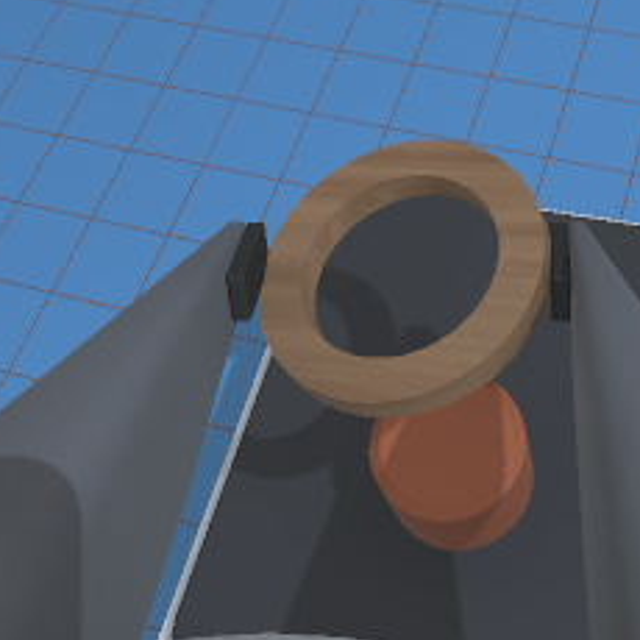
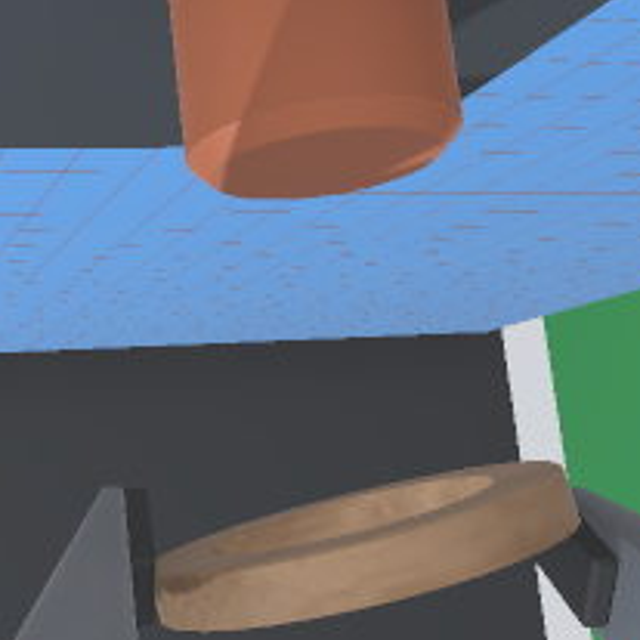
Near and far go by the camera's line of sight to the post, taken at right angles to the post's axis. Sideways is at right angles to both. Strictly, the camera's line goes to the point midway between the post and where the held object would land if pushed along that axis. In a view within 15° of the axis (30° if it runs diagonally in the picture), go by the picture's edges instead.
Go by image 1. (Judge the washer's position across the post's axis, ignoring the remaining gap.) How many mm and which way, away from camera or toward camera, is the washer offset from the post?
11.0 mm away from the camera.

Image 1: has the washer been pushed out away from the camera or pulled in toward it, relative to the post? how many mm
pushed out away from the camera, 11.0 mm

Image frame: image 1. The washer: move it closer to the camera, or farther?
Closer

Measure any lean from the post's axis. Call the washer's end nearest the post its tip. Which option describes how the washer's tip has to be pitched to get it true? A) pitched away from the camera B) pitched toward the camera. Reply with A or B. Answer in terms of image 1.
A

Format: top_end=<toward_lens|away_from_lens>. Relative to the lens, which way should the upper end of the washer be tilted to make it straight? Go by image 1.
top_end=toward_lens

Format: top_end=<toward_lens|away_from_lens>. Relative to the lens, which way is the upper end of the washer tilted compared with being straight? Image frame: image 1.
top_end=away_from_lens

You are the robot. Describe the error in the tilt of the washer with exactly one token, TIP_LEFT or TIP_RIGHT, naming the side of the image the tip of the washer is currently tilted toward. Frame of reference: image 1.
TIP_RIGHT

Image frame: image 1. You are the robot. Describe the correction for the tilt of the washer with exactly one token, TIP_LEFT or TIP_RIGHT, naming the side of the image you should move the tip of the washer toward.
TIP_LEFT
